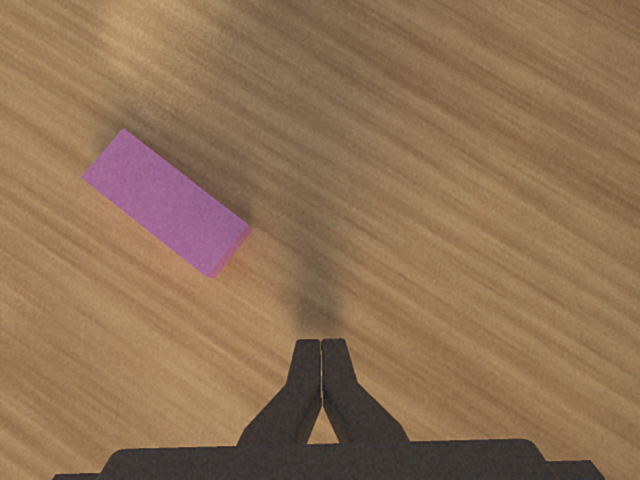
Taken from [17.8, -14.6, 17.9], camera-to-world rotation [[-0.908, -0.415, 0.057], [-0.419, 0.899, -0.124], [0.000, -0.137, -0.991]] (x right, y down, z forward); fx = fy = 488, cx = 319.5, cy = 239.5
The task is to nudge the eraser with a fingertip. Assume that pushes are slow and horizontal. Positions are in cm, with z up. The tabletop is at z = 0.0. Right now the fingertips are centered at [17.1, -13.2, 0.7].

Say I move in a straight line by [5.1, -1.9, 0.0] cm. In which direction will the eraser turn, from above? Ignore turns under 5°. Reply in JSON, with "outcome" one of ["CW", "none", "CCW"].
{"outcome": "none"}

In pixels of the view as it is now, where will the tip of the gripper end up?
[211, 240]
